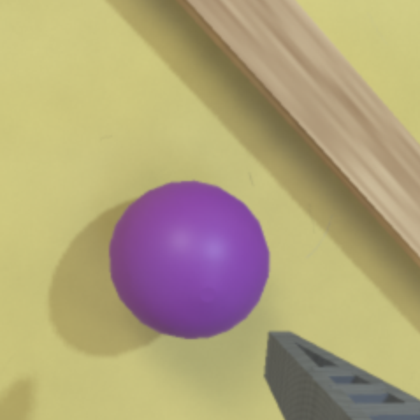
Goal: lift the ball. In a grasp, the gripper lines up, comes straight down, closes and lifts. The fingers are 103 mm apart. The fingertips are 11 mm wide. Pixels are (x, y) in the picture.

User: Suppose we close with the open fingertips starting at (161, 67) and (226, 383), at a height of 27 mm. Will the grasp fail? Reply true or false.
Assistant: false
